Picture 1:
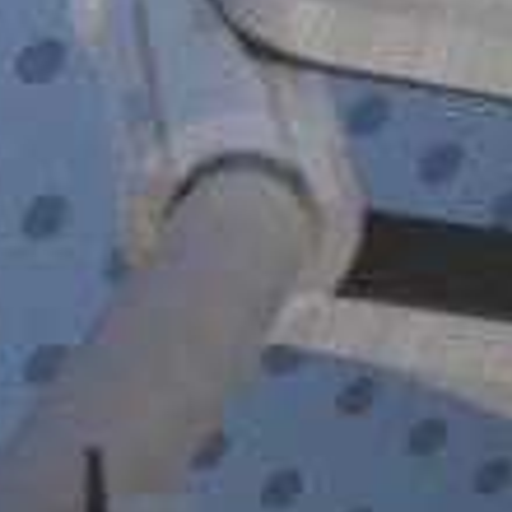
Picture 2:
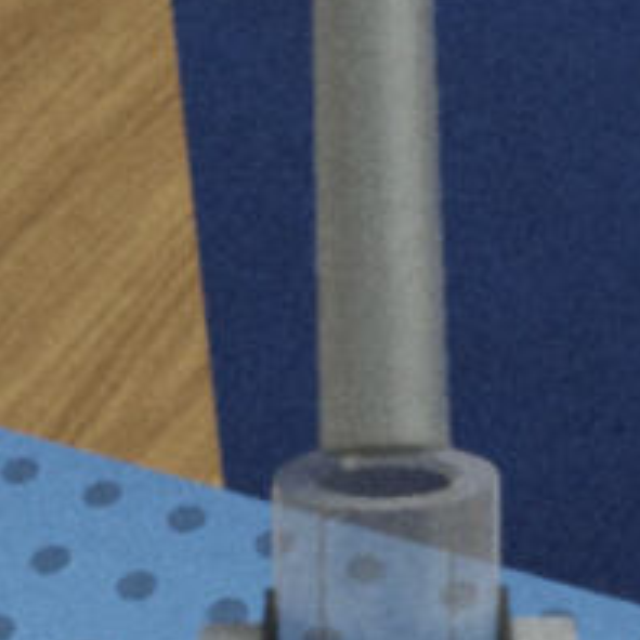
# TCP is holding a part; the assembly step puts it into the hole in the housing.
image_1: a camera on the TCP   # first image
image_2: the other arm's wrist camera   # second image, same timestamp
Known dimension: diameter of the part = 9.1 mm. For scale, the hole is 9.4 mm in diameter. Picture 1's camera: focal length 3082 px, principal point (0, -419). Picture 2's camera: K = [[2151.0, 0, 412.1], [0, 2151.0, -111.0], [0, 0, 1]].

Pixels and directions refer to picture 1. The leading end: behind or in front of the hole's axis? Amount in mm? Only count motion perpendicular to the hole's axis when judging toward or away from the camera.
0.0 mm
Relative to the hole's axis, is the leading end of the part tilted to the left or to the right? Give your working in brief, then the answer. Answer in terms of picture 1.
Leading end at (244, 235)
30 mm back along its center line: (114, 431)
If it were straight, that would be at (301, 487)
The difference has a component of 170.0 px to the left
At about 17.74 px/mm, that's 170.0 / 17.74 = 9.6 mm
Its rear end leans asin(9.6 / 30) = 19° that way, so its leading end points to the right
=> right
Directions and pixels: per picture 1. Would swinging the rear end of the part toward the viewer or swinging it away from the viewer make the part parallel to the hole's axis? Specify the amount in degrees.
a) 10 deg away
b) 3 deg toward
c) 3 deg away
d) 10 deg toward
a
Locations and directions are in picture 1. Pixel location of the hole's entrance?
(241, 223)
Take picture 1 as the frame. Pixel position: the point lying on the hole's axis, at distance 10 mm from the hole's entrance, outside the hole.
(258, 297)
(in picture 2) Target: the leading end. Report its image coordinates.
(385, 450)
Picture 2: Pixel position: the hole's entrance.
(385, 475)
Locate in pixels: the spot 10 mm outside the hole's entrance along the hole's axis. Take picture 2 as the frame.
(383, 334)
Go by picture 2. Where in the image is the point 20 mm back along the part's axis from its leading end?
(377, 172)
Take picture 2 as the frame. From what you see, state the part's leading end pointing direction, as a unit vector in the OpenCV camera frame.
[0.03, 0.94, -0.34]
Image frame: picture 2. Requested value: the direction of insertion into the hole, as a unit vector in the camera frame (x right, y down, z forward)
[0.01, 1.00, 0.02]
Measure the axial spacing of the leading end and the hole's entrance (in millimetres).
1.8 mm
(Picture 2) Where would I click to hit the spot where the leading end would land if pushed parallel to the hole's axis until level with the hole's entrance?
(385, 475)
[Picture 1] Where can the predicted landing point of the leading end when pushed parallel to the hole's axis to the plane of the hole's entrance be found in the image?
(242, 223)
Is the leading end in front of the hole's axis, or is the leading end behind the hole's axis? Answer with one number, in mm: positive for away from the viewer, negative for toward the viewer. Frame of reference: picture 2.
0.0
